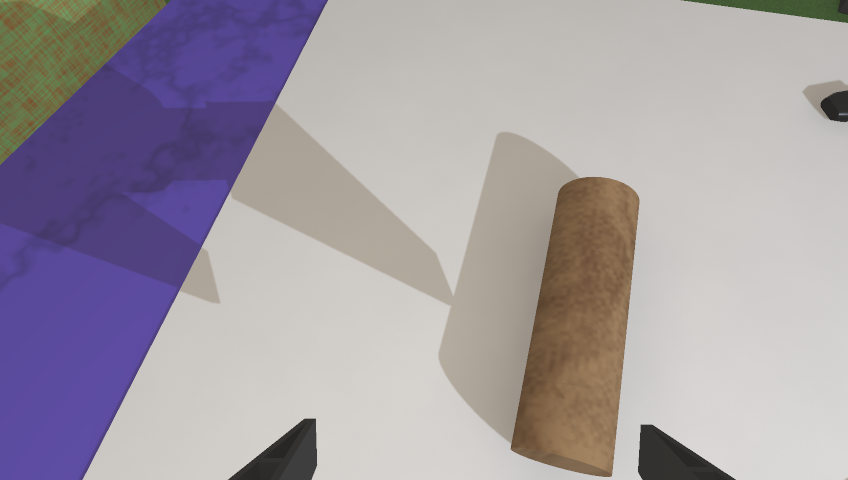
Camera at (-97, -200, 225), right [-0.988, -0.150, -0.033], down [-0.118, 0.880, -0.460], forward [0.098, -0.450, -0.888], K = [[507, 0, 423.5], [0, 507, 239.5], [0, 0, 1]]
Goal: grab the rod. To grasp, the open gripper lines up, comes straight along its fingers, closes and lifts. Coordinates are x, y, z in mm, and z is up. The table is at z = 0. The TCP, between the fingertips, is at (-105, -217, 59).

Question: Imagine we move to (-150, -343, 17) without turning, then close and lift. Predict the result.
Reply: It's held firmly, and lifts cleanly.

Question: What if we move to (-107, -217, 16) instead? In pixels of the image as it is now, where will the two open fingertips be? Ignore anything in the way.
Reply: (347, 454) and (607, 460)

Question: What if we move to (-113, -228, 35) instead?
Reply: (361, 419) and (639, 424)

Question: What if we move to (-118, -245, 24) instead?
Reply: (387, 380) and (641, 384)

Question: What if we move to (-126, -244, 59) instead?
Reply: (401, 365) and (706, 369)

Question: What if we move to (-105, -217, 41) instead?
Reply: (328, 447) and (620, 453)

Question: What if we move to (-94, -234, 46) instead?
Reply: (306, 390) and (591, 395)
